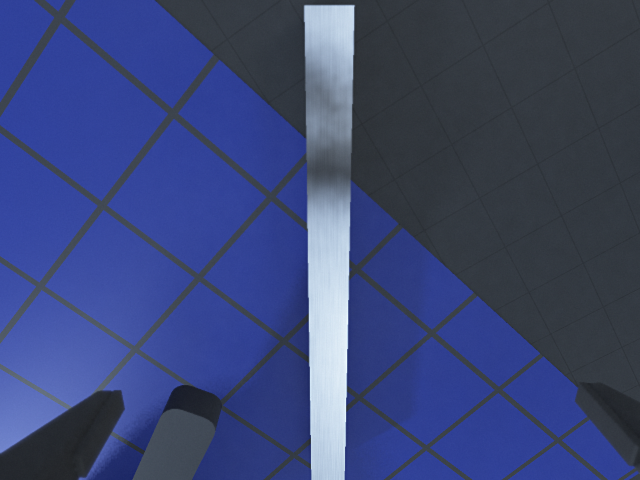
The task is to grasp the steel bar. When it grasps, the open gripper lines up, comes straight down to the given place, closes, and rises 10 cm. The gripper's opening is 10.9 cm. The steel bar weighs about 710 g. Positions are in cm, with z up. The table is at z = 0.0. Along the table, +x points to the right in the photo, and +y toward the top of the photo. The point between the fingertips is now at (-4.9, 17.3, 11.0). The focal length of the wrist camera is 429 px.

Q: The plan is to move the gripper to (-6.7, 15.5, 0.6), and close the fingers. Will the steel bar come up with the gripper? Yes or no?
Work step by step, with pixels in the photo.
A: Open fingertips: (178, 280) and (405, 278)
Their height above the table: 0.6 cm
Way in: clear.
The fingers overlap it by 1.6 cm from their tips.
Width at the pads: 1.7 cm
Once gripped, the pads press on it head-on.
Weight: about 710 g
Center of mass: (327, 285), 0.1 cm horizontally from the middle of where it's gripped
The pads can hold that.
Answer: Yes
